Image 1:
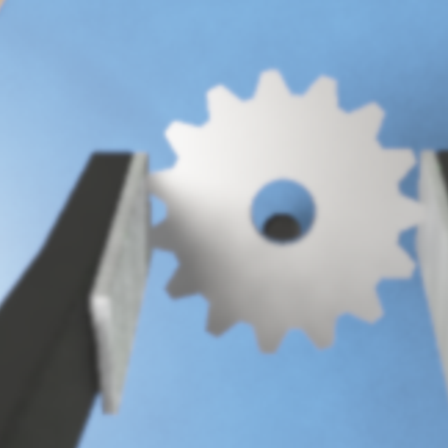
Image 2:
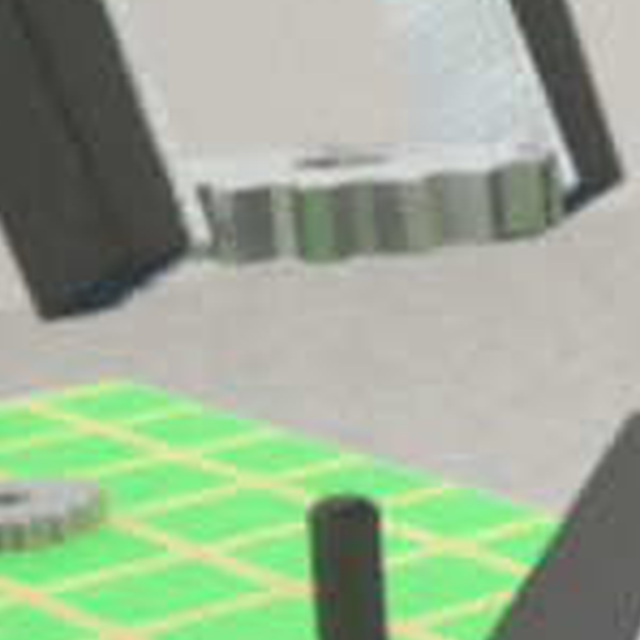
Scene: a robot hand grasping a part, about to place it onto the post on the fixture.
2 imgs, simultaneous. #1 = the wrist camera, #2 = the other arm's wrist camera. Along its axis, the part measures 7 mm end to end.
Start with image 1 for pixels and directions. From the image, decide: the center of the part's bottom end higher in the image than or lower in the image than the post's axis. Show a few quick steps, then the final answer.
Leading end at (283, 209), post at (281, 233)
Gap along the axis ≈ 28.7 mm
Pushed straight on, it lands at (281, 210)
Its miss has a component of 22.7 px up in the image
Scale that way ≈ 5.5 px/mm
Offset = 22.7 / 5.5 = 4.1 mm
Answer: higher

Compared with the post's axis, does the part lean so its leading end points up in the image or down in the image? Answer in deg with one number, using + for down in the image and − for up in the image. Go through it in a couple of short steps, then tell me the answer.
Leading end at (283, 209)
10 mm back along its center line: (283, 213)
If it were straight, that would be at (284, 209)
The difference has a component of 3.9 px down in the image
At about 6.83 px/mm, that's 3.9 / 6.83 = 0.6 mm
Its tail end leans asin(0.6 / 10) = 3° that way, so its leading end points up in the image
Answer: -3
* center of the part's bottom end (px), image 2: (348, 233)
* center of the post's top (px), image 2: (342, 498)
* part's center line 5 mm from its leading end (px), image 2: (343, 184)
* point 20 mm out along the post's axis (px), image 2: (328, 311)
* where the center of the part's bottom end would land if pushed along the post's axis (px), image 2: (367, 505)

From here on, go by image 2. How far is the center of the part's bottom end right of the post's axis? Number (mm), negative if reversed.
+2.4

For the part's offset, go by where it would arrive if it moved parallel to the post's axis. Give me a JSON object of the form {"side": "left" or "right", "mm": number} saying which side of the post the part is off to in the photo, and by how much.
{"side": "right", "mm": 2.4}
